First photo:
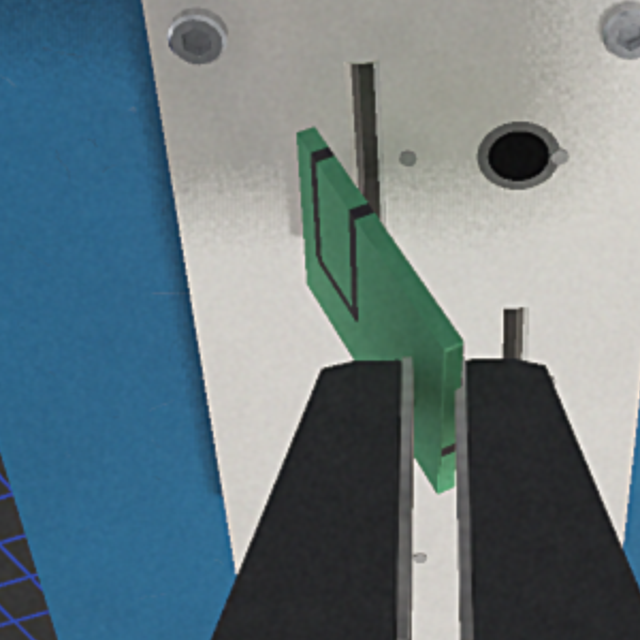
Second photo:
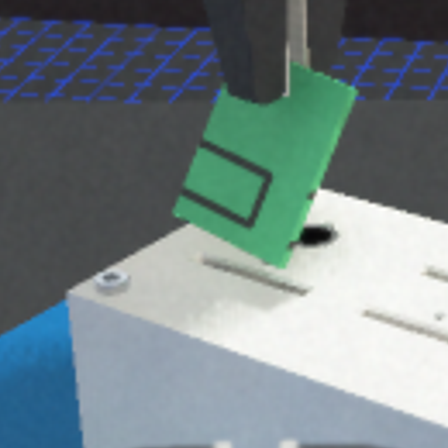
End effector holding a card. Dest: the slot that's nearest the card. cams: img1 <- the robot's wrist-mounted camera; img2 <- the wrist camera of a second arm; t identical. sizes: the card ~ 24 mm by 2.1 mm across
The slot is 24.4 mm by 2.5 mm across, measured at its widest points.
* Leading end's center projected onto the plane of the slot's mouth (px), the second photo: (230, 287)

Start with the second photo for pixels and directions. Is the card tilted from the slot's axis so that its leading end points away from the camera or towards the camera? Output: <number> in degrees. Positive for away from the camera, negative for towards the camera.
-16

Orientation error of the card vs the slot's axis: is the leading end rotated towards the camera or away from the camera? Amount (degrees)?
Towards, 16 degrees
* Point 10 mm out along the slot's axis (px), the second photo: (247, 220)

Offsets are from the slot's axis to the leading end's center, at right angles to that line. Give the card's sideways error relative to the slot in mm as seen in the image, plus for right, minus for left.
-3.5 mm

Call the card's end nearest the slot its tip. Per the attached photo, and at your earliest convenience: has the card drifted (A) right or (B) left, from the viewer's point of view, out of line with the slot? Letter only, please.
B
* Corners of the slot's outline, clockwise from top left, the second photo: (192, 258), (201, 253), (311, 288), (302, 294)

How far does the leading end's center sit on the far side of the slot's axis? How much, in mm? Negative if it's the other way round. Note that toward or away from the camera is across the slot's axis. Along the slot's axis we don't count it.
-4.8

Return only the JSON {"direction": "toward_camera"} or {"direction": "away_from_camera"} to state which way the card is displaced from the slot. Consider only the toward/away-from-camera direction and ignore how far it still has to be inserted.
{"direction": "toward_camera"}

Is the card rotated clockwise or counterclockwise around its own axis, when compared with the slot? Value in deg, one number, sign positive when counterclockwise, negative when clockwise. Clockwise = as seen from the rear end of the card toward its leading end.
0
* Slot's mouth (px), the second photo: (250, 273)
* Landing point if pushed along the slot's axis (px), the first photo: (314, 162)
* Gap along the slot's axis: 8.7 mm
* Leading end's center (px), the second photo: (227, 241)
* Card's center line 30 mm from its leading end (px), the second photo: (294, 75)
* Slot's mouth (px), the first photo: (366, 158)
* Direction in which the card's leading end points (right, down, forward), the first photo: [-0.48, -0.65, 0.59]
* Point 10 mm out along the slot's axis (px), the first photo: (363, 211)
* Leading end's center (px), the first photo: (309, 208)
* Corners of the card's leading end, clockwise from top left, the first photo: (295, 131), (313, 125), (322, 276), (305, 283)

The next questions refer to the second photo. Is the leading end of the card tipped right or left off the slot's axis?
Left

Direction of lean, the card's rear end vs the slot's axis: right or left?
Right
